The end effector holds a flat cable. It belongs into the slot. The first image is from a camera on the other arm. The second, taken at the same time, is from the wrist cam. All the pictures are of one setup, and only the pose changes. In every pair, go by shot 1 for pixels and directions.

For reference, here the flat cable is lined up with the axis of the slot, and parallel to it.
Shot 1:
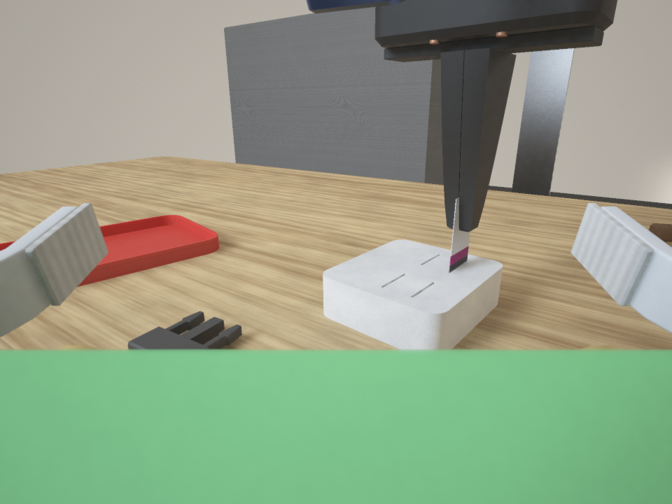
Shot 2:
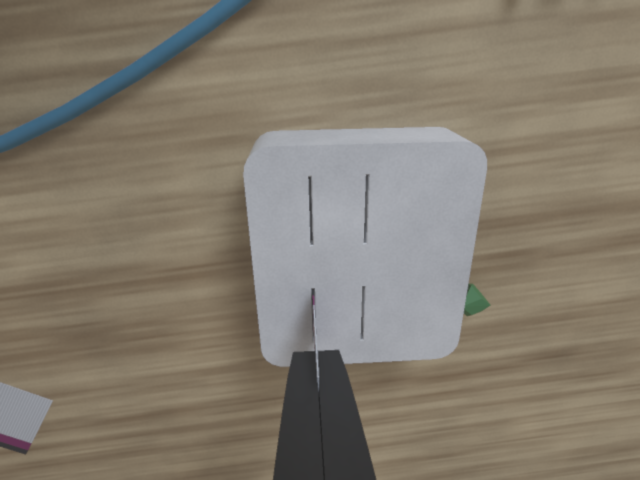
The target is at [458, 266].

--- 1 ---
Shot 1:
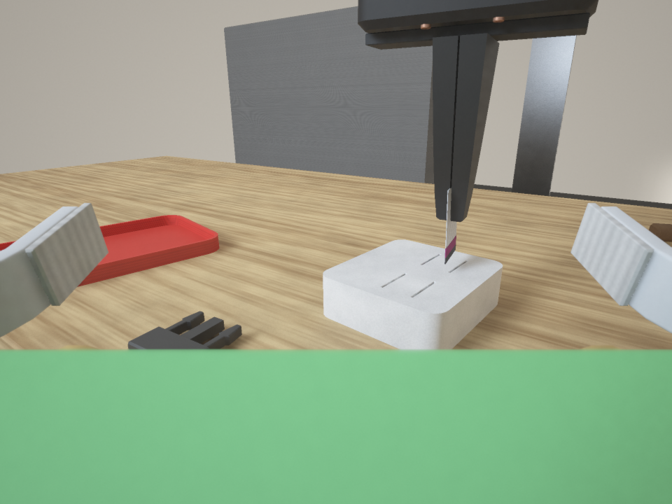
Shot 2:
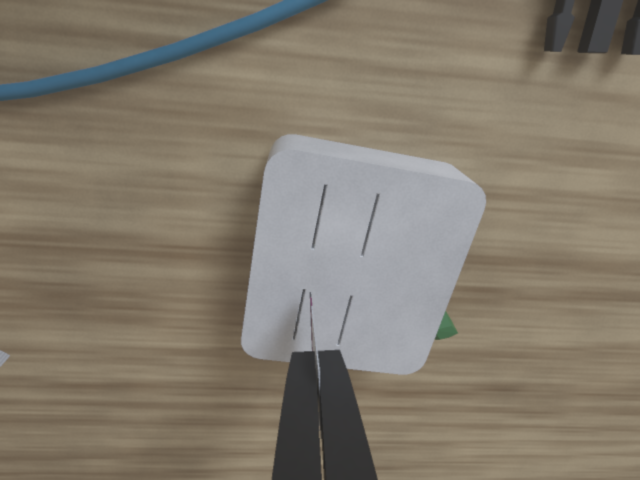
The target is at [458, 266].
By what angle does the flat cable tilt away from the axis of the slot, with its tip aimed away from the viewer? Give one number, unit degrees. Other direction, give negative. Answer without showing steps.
3
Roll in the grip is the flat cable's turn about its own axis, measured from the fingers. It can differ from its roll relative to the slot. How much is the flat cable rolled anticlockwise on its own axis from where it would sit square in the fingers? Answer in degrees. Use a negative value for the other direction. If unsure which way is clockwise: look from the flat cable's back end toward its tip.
0
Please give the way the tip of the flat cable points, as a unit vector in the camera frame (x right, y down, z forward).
[0.06, 0.93, 0.36]

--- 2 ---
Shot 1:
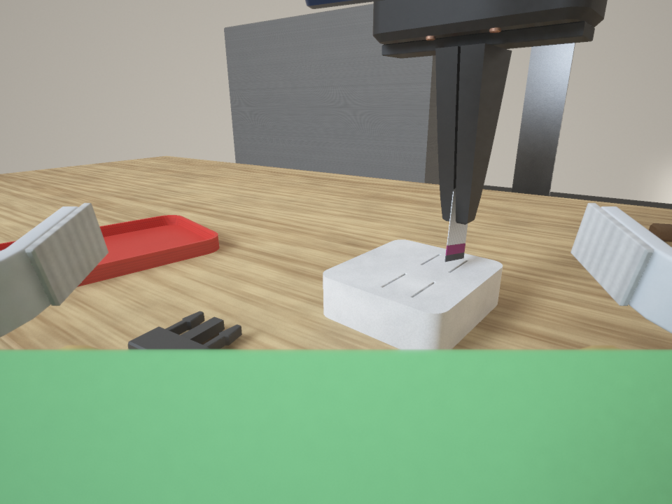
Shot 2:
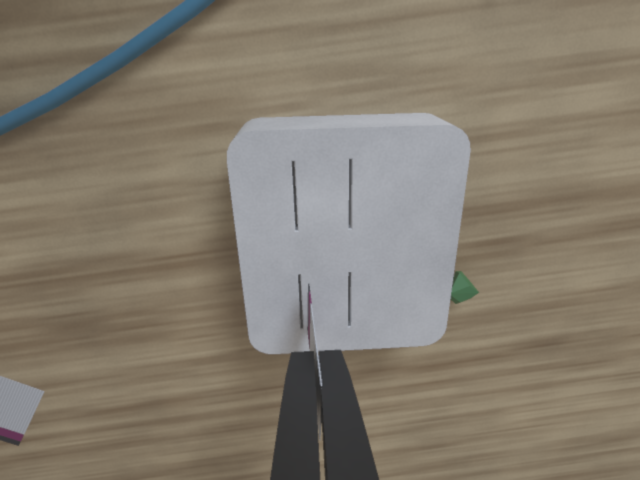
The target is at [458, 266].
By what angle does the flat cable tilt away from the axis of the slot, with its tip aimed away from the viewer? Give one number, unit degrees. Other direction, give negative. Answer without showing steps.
-11
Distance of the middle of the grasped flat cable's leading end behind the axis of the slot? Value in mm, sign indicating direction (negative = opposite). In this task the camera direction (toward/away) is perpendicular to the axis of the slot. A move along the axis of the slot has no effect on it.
1.2
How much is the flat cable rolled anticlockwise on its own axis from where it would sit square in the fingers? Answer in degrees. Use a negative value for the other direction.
-2
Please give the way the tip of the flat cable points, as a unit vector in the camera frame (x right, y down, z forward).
[-0.07, 0.99, 0.15]

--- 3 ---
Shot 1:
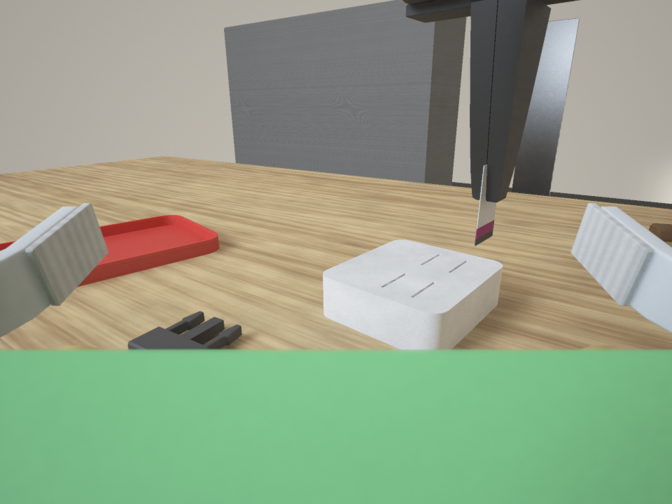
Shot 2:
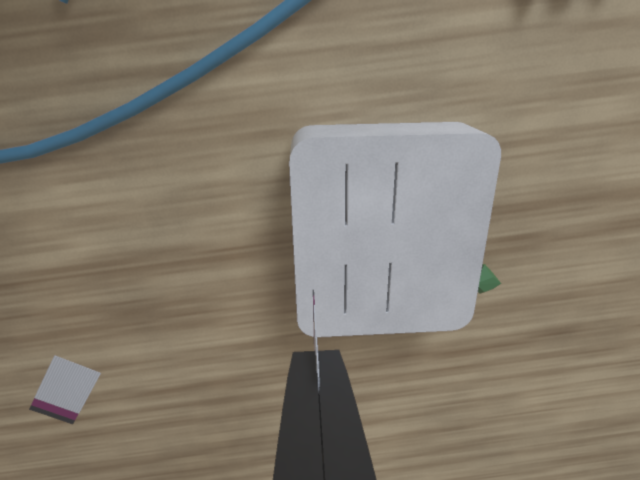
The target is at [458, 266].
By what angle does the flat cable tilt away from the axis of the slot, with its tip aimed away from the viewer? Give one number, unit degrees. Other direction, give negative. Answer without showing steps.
0
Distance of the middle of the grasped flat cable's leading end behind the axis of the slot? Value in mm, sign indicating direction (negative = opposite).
-6.5
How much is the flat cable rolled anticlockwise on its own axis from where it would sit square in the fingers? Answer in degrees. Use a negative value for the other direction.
-1
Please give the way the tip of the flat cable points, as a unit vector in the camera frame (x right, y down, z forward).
[0.00, 0.94, 0.33]
